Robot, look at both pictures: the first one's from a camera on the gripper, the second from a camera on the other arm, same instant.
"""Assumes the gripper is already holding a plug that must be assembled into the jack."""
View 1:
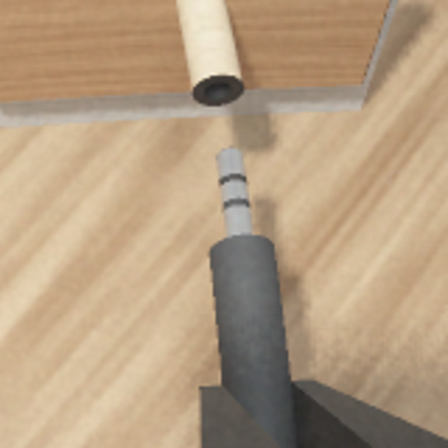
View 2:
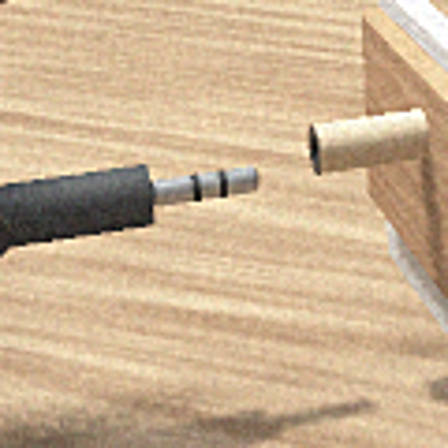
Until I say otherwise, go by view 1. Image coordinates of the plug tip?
(229, 152)
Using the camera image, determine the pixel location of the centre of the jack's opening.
(218, 90)
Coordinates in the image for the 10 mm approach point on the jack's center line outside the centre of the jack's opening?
(230, 155)
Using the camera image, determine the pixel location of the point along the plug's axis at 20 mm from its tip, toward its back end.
(247, 295)
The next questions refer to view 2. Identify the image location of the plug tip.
(258, 178)
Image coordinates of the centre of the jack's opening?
(314, 150)
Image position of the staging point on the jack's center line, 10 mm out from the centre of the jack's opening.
(240, 161)
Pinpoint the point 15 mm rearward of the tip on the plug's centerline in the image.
(141, 196)
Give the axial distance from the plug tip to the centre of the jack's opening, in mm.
7.9
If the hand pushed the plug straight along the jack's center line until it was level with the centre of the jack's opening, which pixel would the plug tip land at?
(316, 169)
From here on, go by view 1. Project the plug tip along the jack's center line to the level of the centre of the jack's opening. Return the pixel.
(219, 102)
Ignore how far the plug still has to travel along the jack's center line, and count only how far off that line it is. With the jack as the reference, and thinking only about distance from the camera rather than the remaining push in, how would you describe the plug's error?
Further from the camera than the target
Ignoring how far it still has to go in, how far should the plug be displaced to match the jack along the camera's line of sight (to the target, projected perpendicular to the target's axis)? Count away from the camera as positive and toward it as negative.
-2.6 mm
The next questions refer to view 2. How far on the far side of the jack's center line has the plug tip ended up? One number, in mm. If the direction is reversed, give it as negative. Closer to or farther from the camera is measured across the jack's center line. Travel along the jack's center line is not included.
0.6
